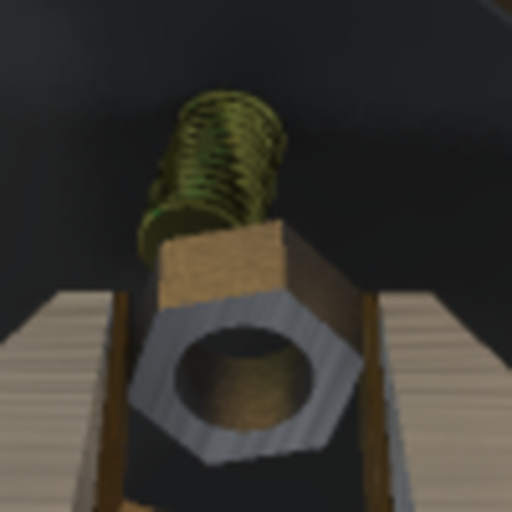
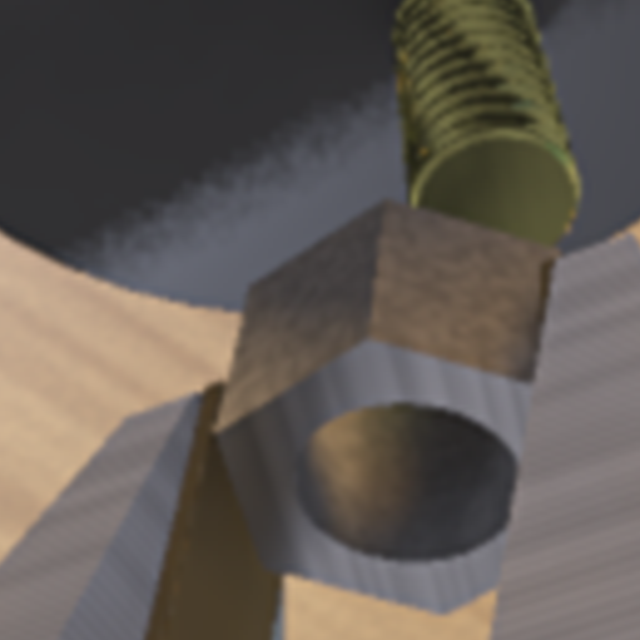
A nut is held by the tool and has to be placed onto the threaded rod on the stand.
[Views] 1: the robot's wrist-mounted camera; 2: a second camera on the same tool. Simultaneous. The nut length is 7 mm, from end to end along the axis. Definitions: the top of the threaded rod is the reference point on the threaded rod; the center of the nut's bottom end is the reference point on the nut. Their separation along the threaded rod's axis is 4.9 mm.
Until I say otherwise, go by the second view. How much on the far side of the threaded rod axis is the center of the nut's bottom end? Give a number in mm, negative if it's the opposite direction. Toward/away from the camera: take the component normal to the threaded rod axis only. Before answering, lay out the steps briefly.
The second view: leading end at [420, 328], threaded rod at [496, 205]
The first view: leading end at [245, 308], threaded rod at [194, 251]
Let g be the gap along the axis, d the offset away from the second view's camera, and s the offset to the right in the second view
s ≈ -4.0 mm
In the second view it looks 4.0 mm out along the axis: 0.66 g + 0.75 d + 0.03 s = 4.0
In the first view it looks 2.4 mm out along the axis: 0.63 g - 0.77 d - 0.09 s = 2.4
Solving: g = 4.8 mm, d = 1.3 mm
So: 1.3
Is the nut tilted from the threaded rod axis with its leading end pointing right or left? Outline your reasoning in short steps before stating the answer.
Leading end at [420, 328]
10 mm back along its center line: [401, 573]
If it were straight, that would be at [443, 556]
The difference has a component of 44.2 px left
At about 29.29 px/mm, that's 44.2 / 29.29 = 1.5 mm
Its tail end leans asin(1.5 / 10) = 9° that way, so its leading end points right
So: Right
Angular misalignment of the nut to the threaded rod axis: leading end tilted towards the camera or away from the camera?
Towards
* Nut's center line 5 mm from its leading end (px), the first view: [244, 360]
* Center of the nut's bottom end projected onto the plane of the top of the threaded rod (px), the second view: [412, 243]
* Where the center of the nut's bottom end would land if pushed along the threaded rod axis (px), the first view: [257, 260]
